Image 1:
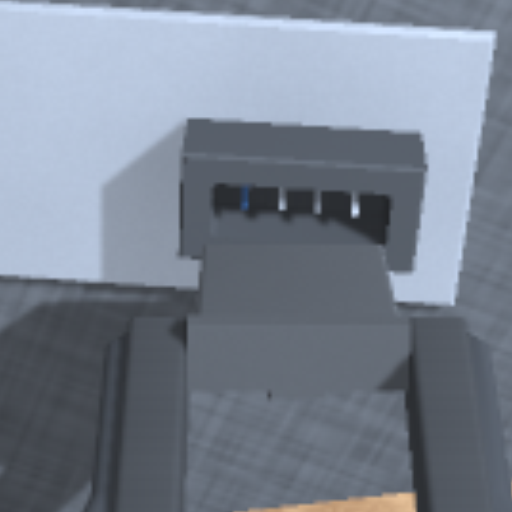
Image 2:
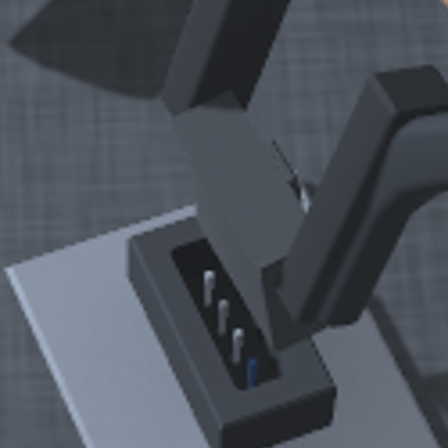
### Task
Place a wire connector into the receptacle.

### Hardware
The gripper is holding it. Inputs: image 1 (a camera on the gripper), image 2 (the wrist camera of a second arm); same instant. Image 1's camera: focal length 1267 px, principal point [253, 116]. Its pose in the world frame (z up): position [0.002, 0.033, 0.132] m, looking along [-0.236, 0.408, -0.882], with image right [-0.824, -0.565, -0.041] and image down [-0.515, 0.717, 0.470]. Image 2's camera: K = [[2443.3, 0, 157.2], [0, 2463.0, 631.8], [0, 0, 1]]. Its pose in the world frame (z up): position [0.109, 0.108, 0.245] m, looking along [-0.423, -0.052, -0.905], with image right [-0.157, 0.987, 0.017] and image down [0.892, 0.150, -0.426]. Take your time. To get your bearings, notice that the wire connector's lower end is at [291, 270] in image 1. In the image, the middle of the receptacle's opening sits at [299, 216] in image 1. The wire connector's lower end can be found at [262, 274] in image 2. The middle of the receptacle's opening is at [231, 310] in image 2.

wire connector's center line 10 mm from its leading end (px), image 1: [295, 314]
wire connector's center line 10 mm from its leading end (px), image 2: [253, 224]
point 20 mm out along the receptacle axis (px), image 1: [298, 324]
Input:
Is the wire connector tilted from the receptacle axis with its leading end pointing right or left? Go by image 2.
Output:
right
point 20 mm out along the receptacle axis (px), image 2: [239, 206]
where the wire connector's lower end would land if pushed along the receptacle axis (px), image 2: [259, 305]
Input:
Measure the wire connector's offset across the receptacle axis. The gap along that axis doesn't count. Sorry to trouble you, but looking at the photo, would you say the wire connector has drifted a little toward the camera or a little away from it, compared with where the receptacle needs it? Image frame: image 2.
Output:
away
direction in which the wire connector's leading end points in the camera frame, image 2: [0.14, 0.40, 0.91]
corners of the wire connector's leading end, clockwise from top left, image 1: [201, 243], [383, 242], [380, 297], [202, 298]
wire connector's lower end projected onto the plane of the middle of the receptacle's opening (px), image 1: [292, 239]
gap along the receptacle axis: 6.2 mm
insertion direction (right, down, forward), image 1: [0.04, -0.47, 0.88]
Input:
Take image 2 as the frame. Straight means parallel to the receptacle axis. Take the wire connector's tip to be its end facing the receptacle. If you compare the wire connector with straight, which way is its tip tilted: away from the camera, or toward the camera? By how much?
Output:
Away from the camera, 2.1 degrees
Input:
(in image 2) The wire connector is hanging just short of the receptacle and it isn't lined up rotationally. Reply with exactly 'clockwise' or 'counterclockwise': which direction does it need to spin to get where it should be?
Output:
clockwise
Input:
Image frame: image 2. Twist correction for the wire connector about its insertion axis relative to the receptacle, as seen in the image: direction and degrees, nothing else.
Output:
clockwise 3.1°
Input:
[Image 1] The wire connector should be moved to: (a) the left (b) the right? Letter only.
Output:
b
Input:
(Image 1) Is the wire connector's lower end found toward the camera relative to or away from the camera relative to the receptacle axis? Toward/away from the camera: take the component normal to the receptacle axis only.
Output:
away
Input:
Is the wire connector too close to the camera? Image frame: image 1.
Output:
No.
